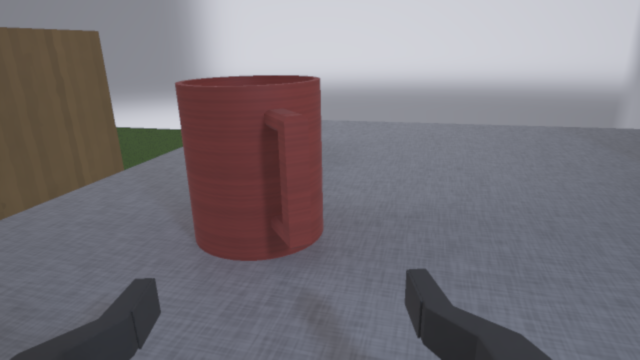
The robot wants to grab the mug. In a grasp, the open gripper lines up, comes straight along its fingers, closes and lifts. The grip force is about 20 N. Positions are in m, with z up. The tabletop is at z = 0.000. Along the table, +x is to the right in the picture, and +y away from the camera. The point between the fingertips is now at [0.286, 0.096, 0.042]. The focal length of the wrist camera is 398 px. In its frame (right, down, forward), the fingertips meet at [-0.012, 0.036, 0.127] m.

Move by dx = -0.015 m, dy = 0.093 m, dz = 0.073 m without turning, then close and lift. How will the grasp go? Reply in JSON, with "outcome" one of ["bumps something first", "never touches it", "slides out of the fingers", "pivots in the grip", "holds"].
{"outcome": "never touches it"}
